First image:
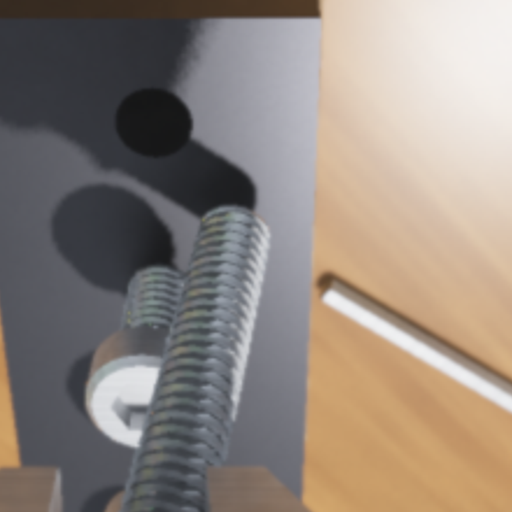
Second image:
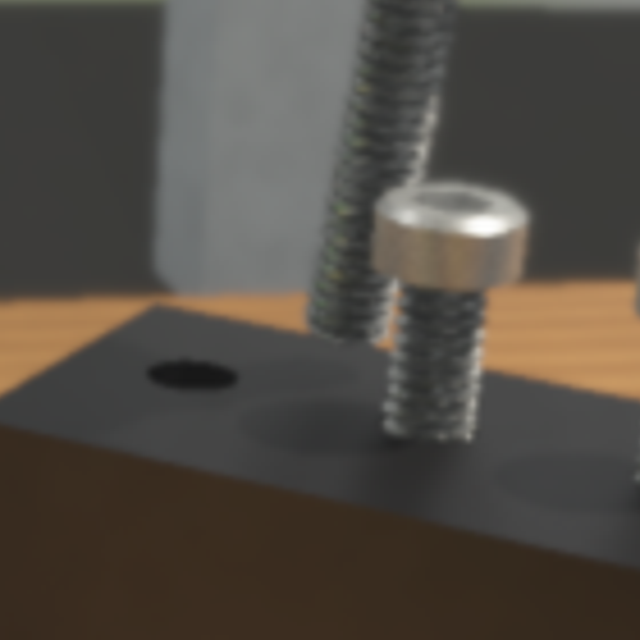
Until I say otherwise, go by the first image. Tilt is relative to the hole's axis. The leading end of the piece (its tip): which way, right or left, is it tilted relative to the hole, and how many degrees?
Right, 6°
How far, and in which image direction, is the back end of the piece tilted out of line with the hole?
6° to the left
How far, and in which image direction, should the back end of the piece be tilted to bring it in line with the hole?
6° to the right
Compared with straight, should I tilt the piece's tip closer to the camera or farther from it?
Farther from the camera.
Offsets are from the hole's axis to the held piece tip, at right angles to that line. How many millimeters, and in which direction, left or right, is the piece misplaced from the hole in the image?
10 mm, right
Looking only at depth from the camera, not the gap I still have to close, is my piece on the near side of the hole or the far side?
It's on the far side.
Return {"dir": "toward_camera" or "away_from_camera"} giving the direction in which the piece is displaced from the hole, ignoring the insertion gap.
{"dir": "away_from_camera"}
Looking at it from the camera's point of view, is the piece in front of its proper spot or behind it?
behind
